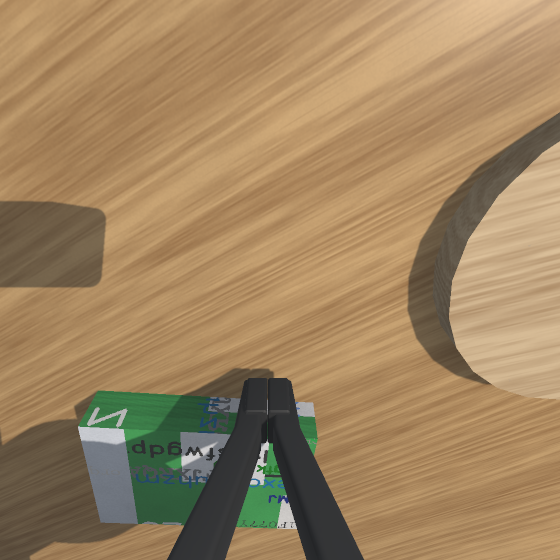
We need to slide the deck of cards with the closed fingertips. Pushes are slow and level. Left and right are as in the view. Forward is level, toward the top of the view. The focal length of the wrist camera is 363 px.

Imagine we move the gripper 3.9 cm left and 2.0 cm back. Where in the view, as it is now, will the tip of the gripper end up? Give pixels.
(173, 429)

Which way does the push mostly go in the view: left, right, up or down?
left

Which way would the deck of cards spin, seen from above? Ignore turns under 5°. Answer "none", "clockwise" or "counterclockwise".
counterclockwise
